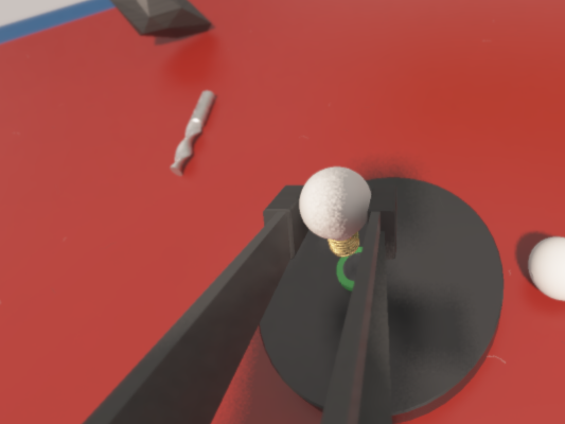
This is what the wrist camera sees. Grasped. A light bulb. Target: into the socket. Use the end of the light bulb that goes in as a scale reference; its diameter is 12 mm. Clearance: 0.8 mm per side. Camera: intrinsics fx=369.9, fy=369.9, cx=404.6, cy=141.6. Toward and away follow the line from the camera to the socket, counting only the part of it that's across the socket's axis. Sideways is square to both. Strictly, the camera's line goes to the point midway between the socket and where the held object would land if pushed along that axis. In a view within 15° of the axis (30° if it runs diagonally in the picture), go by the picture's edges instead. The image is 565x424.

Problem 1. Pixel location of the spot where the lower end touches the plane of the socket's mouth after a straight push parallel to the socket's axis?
(354, 266)
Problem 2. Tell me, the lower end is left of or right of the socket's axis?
Left
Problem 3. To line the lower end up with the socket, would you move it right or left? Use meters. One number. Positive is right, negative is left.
0.0015
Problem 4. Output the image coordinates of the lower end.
(344, 244)
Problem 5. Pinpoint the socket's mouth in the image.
(358, 266)
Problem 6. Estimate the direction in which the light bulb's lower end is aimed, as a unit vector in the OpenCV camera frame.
[0.00, 0.73, 0.68]
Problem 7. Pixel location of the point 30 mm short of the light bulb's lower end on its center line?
(335, 196)
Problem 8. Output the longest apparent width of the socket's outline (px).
32 px
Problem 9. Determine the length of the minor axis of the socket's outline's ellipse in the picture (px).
27 px
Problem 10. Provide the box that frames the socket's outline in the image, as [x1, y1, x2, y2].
[342, 252, 373, 281]
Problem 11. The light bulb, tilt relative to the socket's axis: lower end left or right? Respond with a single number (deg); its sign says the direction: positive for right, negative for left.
-6
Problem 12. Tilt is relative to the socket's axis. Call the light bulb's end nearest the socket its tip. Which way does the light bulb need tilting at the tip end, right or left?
Right
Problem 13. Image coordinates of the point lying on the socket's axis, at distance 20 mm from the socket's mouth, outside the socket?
(348, 241)
